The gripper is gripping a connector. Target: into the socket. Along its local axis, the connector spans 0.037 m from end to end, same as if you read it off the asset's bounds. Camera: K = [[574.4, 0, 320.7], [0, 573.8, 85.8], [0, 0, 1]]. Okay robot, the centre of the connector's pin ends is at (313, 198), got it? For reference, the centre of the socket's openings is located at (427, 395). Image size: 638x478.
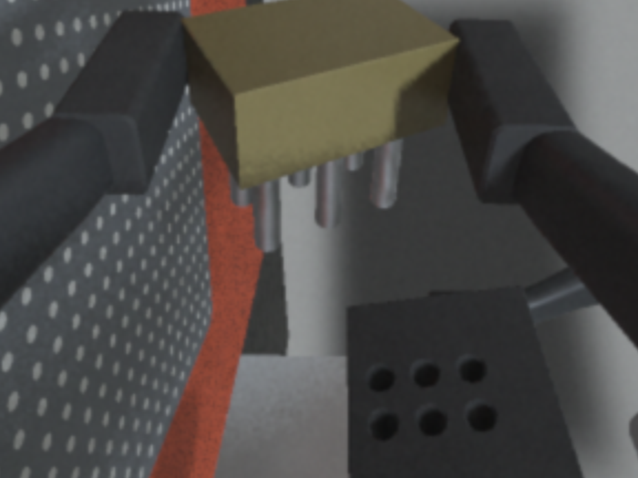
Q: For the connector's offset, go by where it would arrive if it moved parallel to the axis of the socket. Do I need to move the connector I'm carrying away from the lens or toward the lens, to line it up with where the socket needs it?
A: I need to move it toward the lens.
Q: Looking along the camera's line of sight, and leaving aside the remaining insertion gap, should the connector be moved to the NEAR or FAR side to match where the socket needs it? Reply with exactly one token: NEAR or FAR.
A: NEAR
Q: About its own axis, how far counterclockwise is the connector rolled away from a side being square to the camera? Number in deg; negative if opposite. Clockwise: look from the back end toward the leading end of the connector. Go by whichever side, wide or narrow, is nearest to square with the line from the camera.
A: 28
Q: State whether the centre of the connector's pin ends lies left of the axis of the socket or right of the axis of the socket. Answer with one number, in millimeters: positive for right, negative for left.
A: -12.8
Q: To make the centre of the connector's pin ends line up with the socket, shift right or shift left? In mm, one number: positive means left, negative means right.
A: -12.8
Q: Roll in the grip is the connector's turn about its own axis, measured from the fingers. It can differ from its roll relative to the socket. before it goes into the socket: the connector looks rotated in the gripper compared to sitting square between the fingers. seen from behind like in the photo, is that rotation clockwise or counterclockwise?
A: counterclockwise
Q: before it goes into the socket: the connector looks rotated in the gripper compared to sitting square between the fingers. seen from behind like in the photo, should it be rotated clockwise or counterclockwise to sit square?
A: clockwise
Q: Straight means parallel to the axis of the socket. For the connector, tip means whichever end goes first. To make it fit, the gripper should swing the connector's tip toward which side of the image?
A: Right
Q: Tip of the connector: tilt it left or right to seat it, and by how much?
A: Right by 14°
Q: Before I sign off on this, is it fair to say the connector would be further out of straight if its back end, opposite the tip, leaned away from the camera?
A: No
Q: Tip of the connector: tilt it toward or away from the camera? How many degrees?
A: Toward, 3°
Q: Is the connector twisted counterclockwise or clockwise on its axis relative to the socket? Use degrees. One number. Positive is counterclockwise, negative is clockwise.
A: 29
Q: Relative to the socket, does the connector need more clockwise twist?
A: Yes.
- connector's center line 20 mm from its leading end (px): (315, 114)
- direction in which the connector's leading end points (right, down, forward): [-0.03, 0.84, 0.54]
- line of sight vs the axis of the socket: 29°
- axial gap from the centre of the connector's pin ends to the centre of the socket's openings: 72.6 mm
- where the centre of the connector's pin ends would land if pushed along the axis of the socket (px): (377, 399)
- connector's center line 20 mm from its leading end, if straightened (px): (286, 116)
